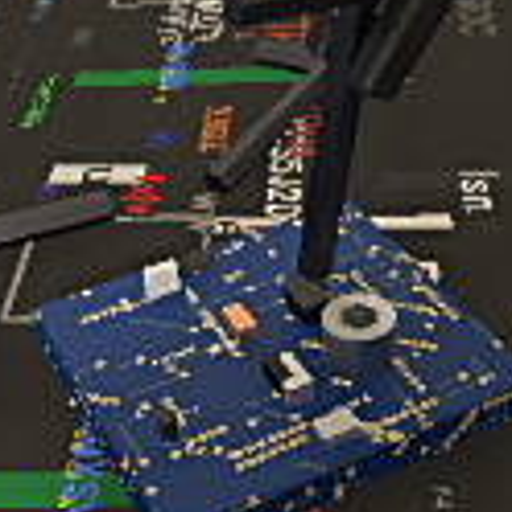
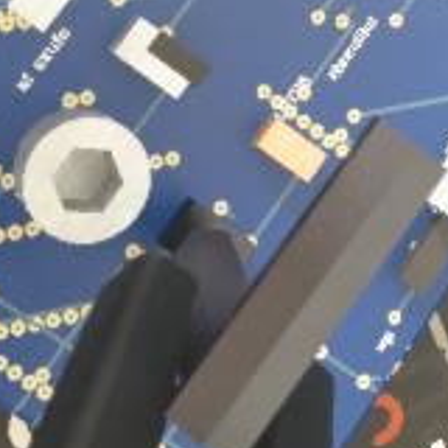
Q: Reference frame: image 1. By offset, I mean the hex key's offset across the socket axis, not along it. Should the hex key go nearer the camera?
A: Yes
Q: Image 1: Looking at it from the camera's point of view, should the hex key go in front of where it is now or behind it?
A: front
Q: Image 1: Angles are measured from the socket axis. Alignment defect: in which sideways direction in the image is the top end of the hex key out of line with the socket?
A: Right
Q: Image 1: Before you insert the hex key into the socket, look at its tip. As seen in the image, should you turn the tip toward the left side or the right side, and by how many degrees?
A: The right side, 9 degrees
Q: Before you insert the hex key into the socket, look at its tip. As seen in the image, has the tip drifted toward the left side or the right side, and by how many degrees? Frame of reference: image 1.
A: The left side, 9 degrees
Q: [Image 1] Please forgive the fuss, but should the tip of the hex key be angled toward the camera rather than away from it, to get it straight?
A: Yes
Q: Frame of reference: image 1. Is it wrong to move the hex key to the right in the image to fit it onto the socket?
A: No
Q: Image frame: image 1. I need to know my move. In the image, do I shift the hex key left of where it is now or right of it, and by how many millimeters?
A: Right of it, 9 mm
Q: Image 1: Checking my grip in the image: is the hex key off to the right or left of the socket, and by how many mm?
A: Left, 9 mm
